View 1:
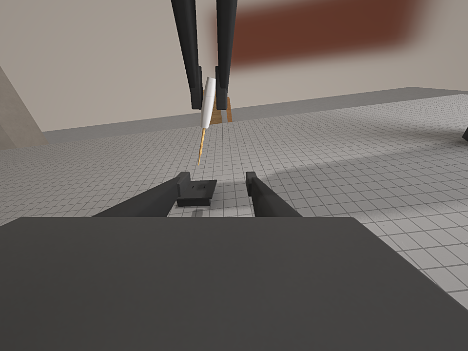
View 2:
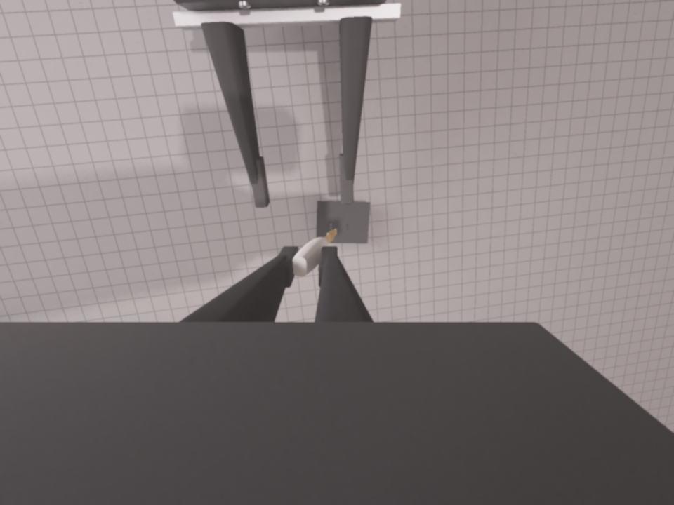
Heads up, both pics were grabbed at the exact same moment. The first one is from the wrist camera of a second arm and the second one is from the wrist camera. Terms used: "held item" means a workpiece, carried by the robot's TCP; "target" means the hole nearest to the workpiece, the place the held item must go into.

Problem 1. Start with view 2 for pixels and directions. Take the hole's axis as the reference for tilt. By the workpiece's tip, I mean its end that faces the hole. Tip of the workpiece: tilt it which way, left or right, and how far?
19° to the left

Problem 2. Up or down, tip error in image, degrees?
Up 2°

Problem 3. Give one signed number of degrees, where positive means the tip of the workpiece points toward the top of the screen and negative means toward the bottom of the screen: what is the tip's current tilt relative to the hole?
2

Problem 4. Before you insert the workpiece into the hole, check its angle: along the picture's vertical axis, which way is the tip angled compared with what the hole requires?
Up

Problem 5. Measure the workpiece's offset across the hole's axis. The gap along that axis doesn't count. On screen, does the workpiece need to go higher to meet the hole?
No

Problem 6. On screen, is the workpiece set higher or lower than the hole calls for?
higher

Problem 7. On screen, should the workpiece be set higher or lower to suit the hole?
lower
